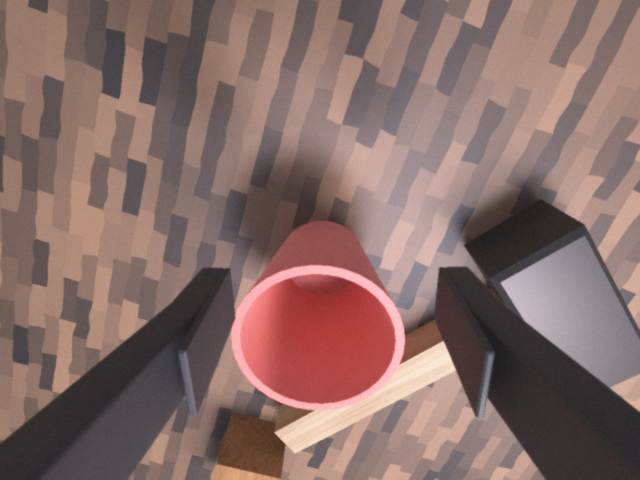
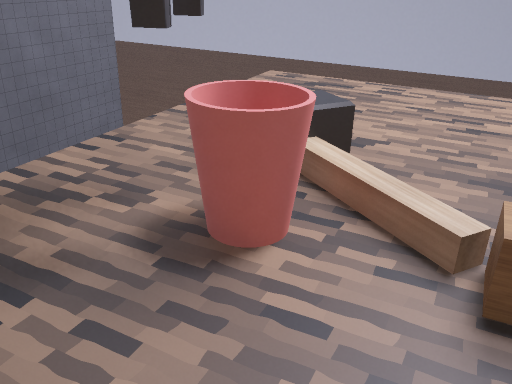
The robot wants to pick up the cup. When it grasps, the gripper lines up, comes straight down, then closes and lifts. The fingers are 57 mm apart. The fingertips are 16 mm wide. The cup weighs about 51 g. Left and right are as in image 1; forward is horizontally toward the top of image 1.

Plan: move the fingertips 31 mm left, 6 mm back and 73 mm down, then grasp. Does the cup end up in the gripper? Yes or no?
No
